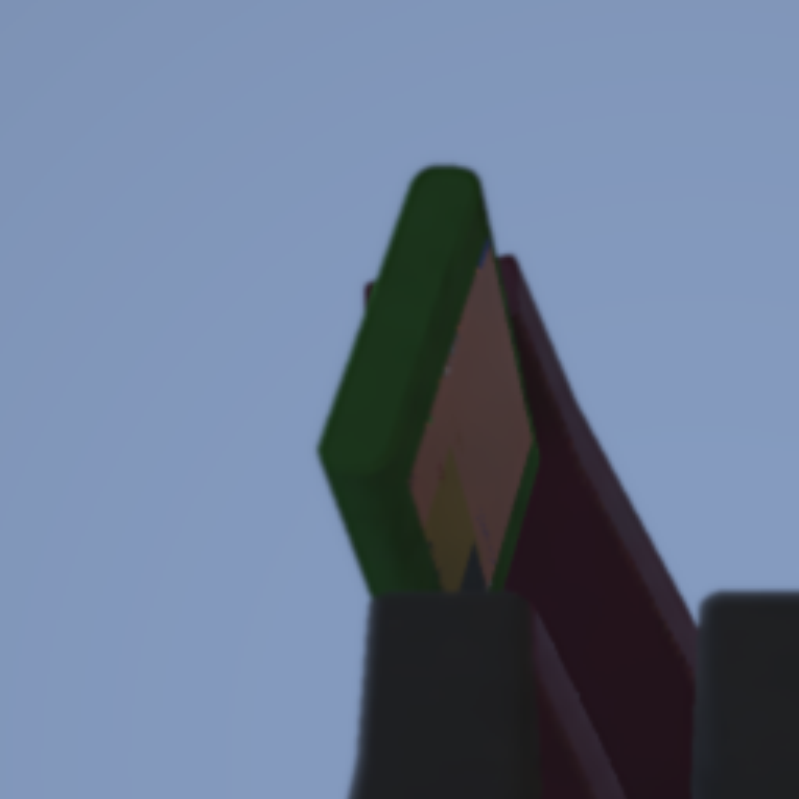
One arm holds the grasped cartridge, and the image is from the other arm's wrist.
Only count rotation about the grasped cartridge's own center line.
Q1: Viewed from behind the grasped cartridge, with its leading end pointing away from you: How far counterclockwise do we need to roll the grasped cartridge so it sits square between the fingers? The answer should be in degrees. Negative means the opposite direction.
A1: -16
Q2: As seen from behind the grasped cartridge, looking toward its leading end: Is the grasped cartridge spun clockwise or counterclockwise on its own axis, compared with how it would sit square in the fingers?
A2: Counterclockwise
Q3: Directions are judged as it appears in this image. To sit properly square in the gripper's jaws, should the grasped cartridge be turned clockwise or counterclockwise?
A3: Counterclockwise
